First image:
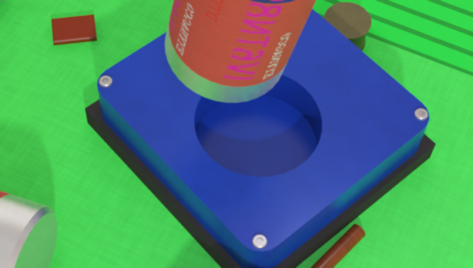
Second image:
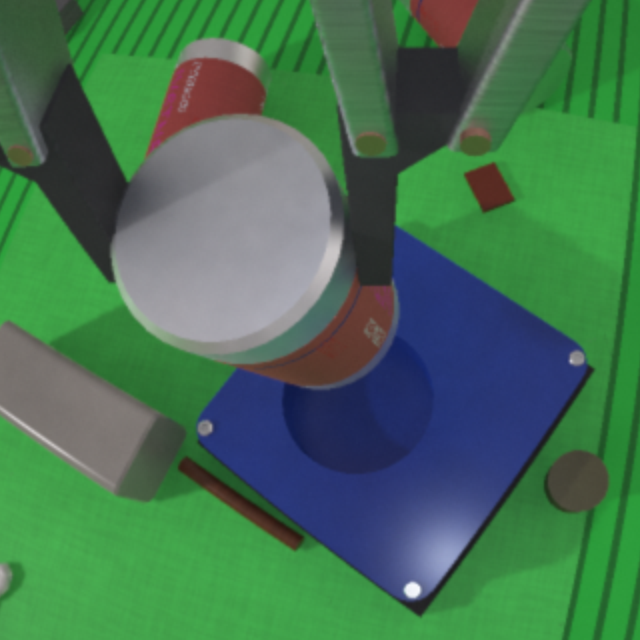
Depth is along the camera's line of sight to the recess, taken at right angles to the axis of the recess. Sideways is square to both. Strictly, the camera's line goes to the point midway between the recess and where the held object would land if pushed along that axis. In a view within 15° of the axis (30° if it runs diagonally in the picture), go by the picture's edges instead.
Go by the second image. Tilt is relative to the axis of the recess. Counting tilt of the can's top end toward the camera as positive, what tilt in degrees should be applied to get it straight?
-8°
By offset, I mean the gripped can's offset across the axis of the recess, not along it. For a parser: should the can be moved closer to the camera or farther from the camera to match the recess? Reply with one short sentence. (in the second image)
It should be moved closer to the camera.
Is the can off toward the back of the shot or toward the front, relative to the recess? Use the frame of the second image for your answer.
Toward the back
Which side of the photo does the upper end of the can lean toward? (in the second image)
The left.
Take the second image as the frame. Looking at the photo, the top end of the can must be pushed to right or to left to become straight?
right
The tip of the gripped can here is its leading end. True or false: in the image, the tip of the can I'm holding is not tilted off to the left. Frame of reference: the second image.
True
